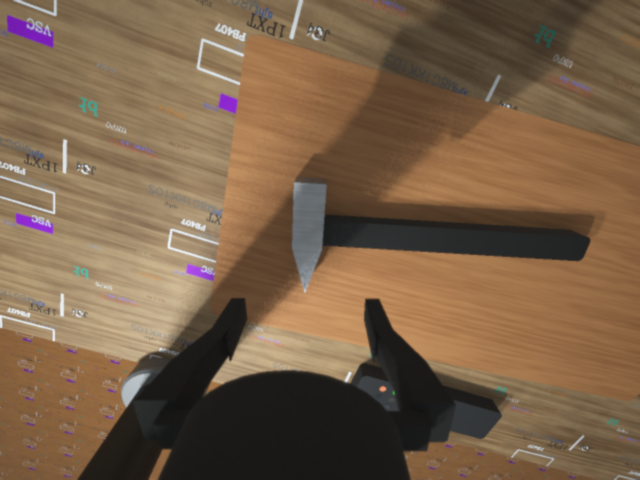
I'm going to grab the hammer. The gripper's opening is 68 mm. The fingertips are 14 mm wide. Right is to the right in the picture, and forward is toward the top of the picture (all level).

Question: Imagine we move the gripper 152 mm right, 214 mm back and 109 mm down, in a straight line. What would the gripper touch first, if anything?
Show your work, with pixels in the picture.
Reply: Path of the gripper's tip: (305, 308) to (441, 407)
Height above the table: 120 mm to 10 mm
After 263 mm, a finger hits the remote at (466, 403).
Answer: The remote

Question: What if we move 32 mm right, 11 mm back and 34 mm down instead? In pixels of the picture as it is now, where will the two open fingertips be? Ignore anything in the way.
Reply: (305, 294) and (402, 294)

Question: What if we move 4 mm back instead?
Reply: (247, 314) and (363, 314)

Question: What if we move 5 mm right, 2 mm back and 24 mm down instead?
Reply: (263, 289) and (367, 290)

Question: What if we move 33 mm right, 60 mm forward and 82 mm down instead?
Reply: (308, 179) and (397, 179)

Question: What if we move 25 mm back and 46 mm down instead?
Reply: (264, 300) and (355, 301)

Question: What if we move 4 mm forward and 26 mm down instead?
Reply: (255, 279) and (359, 279)

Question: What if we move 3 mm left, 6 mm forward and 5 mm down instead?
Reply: (243, 294) and (359, 294)

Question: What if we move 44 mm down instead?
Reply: (261, 272) and (356, 272)
